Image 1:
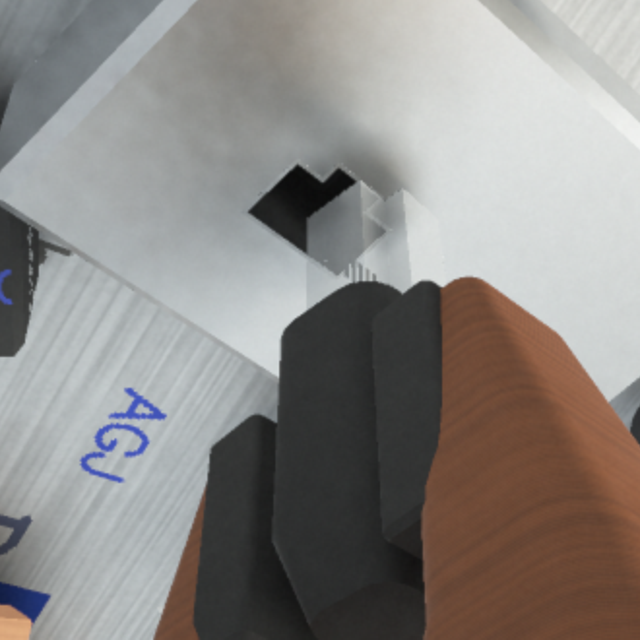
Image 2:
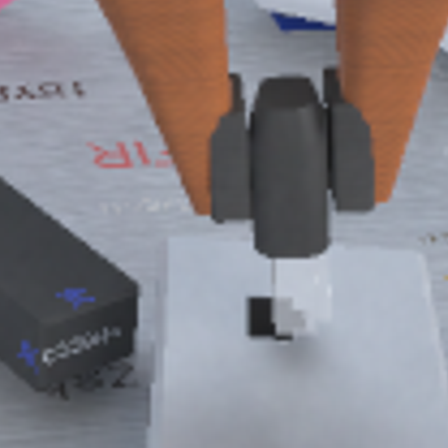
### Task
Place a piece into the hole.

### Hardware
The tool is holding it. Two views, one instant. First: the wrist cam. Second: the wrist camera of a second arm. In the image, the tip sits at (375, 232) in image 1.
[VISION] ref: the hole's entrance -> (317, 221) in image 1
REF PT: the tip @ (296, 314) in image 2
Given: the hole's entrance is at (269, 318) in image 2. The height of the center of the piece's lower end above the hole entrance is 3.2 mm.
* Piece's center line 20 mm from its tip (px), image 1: (385, 400)
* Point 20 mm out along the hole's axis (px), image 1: (342, 363)
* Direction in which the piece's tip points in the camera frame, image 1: [-0.04, -0.52, 0.85]
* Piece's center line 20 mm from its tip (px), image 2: (291, 204)
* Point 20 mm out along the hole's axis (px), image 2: (281, 211)
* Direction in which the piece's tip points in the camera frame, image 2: [0.05, 0.88, 0.47]
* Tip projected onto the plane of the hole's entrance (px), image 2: (294, 331)
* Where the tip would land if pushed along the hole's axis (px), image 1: (370, 213)
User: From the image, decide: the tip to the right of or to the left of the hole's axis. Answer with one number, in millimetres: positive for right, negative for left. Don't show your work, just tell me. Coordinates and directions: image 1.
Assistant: +5
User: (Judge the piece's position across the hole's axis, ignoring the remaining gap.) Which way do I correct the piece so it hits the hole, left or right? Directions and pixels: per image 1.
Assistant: left
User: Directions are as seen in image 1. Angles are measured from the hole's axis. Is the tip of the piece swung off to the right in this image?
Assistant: Yes.
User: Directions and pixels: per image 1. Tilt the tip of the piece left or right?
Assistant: Left
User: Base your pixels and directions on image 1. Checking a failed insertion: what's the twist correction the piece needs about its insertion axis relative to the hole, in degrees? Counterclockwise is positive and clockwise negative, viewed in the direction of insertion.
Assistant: 3°
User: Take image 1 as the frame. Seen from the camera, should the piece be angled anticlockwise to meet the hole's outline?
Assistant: Yes
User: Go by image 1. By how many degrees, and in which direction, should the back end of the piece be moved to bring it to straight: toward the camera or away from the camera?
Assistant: 4°, toward the camera
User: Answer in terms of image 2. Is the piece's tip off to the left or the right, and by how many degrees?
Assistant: The right, 8°
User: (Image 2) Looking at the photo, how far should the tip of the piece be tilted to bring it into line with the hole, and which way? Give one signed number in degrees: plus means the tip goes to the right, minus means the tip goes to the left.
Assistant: -8°
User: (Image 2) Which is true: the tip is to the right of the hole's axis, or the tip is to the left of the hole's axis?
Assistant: Right
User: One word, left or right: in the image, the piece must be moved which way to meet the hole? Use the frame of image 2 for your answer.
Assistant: left
